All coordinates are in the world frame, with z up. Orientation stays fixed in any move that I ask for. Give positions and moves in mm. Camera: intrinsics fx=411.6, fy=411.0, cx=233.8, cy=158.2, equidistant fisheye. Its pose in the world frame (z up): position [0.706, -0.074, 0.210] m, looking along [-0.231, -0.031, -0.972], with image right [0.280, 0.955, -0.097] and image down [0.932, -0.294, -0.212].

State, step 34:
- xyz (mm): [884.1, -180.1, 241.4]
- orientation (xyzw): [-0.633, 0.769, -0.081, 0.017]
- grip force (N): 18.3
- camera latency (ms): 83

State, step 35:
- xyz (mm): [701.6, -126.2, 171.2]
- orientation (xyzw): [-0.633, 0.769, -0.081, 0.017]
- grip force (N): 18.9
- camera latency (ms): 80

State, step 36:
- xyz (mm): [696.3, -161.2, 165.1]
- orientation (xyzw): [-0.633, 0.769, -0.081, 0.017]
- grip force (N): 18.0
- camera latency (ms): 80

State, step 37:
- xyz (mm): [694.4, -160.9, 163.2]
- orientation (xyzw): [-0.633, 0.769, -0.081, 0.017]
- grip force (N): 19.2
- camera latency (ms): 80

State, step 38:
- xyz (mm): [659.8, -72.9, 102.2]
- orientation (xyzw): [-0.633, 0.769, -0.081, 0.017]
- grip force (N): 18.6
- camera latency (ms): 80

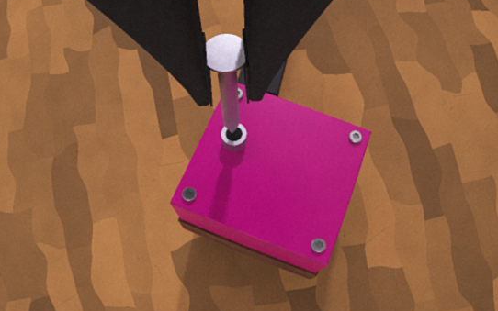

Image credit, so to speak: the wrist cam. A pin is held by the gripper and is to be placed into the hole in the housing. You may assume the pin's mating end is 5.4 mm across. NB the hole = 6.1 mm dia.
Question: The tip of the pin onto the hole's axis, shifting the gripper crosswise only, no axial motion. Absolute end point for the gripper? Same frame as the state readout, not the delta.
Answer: [660.1, -72.5, 102.2]
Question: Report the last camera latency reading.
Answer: 80 ms
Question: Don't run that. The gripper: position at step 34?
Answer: [884.1, -180.1, 241.4]
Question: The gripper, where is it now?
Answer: [659.8, -72.9, 102.2]
